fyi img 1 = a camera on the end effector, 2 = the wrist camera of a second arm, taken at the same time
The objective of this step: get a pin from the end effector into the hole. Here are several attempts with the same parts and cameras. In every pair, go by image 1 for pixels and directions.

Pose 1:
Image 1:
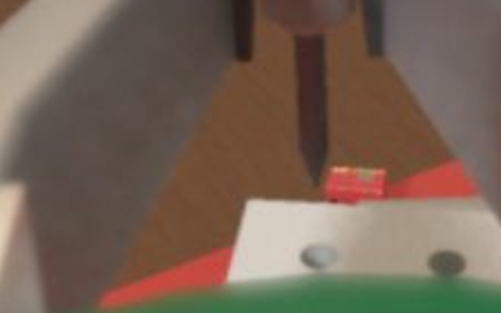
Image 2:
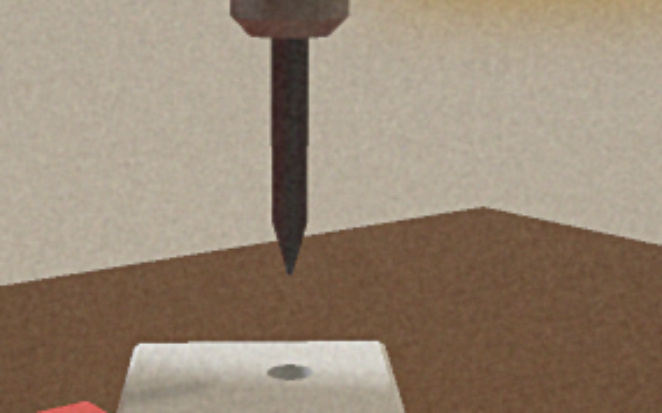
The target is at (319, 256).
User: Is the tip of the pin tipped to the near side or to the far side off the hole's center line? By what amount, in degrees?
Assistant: 0°
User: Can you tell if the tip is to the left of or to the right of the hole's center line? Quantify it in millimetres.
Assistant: 0.0 mm
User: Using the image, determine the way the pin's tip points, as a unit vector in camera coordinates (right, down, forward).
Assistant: [0.05, 0.92, 0.39]

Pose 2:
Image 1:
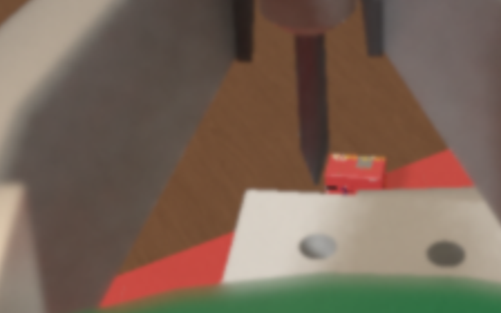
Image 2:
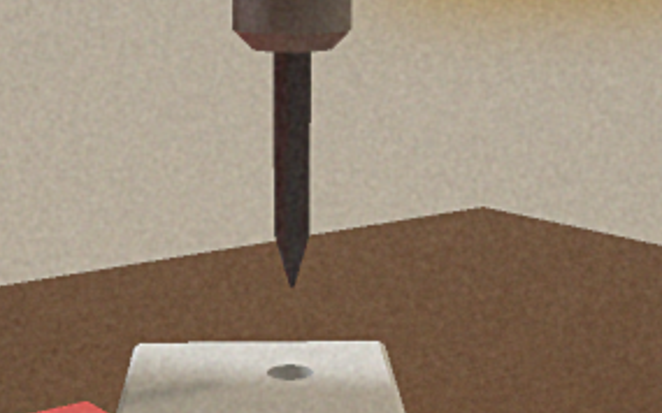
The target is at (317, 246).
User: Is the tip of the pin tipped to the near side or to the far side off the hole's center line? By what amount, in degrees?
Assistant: 0°
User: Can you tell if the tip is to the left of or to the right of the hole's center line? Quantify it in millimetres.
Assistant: Right, 0.2 mm
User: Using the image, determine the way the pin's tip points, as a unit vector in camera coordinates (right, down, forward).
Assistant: [0.05, 0.92, 0.40]

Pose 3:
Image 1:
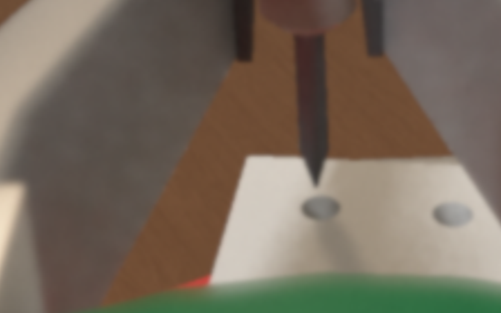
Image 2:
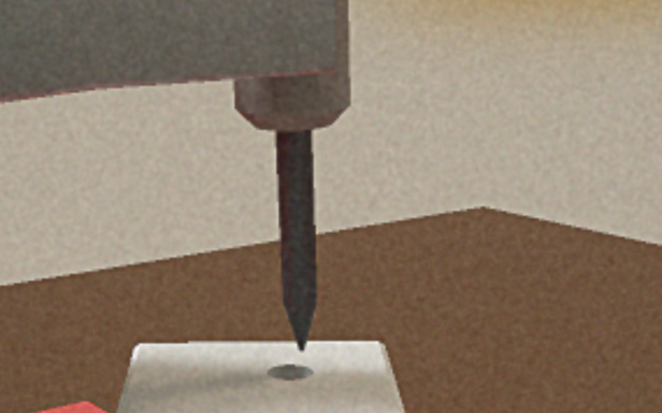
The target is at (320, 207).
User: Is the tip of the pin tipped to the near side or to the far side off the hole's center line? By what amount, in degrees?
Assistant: Far side, 2°
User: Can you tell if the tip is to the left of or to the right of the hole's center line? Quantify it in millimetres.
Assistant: Left, 0.5 mm
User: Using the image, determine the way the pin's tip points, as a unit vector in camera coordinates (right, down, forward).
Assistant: [0.05, 0.92, 0.39]

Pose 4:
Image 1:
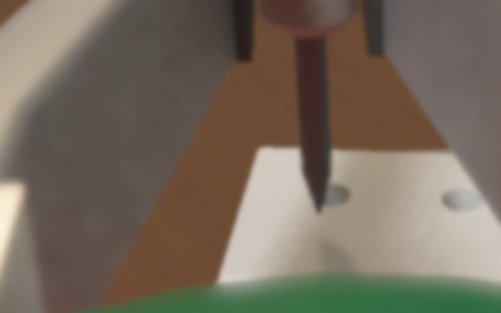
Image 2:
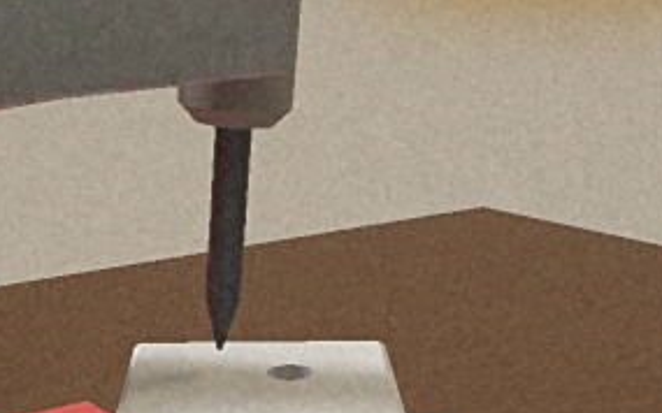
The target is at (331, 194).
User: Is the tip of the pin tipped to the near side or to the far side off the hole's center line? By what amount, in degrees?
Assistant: Near side, 5°
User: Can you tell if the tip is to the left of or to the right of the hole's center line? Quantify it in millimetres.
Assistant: Left, 1.8 mm
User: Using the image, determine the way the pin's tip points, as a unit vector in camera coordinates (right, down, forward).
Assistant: [0.05, 0.97, 0.24]
